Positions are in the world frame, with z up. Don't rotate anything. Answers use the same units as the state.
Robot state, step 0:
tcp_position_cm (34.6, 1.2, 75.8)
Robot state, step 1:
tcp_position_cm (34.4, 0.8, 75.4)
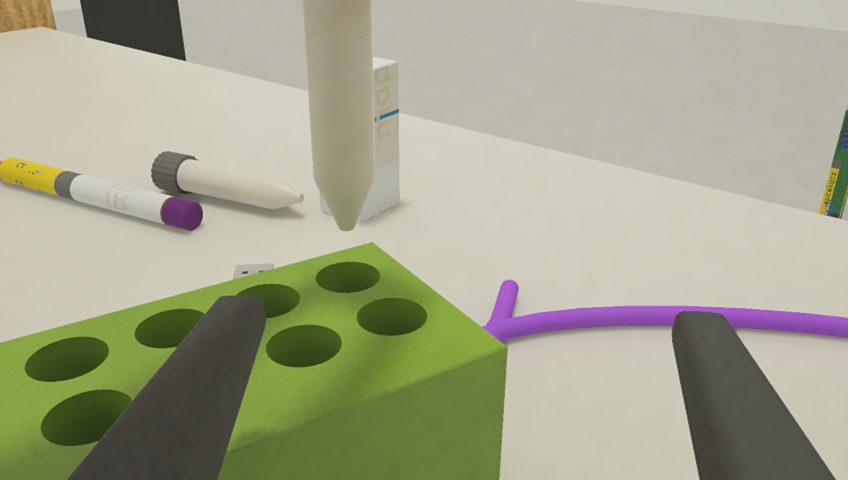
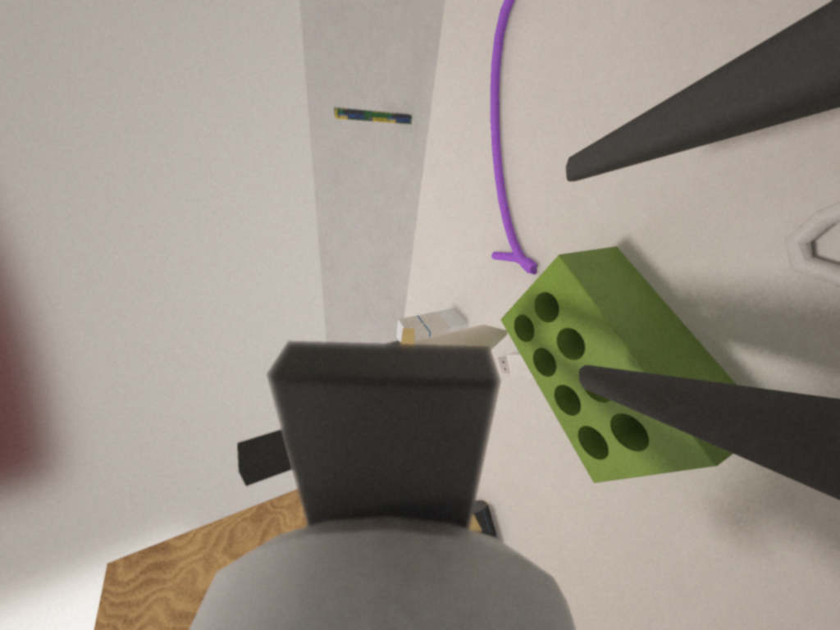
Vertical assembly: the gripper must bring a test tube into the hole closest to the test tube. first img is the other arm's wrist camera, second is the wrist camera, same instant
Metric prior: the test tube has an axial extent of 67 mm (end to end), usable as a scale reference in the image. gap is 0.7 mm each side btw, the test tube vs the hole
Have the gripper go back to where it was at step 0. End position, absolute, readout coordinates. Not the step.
(34.6, 1.2, 75.8)
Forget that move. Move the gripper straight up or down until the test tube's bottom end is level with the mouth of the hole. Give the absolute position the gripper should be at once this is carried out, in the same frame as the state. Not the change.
(34.4, 0.8, 74.2)
